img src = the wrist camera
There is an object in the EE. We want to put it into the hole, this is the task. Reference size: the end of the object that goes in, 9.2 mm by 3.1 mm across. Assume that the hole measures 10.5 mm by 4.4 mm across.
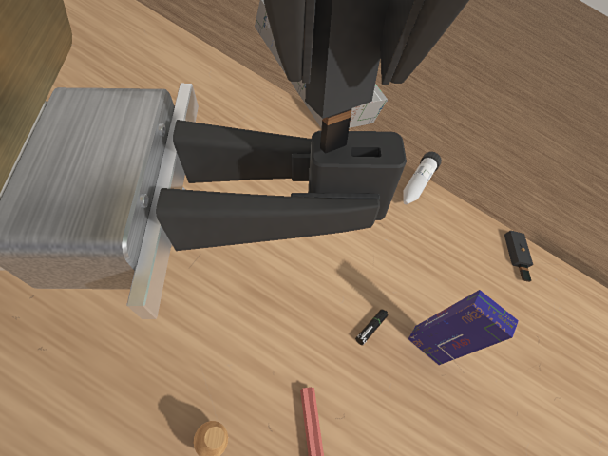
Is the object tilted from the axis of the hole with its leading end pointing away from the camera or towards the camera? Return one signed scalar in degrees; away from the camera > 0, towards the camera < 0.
-8.4
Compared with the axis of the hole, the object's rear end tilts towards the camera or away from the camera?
Away
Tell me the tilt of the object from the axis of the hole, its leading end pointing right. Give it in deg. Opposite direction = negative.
1.3
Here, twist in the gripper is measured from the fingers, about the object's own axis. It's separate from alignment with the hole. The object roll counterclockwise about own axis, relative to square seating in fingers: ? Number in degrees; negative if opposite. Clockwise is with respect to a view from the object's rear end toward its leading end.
31.0
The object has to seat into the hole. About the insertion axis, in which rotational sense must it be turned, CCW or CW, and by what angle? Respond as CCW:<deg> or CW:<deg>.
CW:31.0
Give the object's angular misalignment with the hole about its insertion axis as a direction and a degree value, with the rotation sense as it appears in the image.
anticlockwise 31.0 deg
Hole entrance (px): (366, 152)
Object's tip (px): (333, 147)
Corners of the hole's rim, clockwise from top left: (350, 147), (380, 147), (381, 157), (351, 156)
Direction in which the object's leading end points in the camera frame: [-0.03, 0.64, 0.77]
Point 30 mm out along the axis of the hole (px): (383, 82)
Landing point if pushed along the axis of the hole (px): (332, 150)
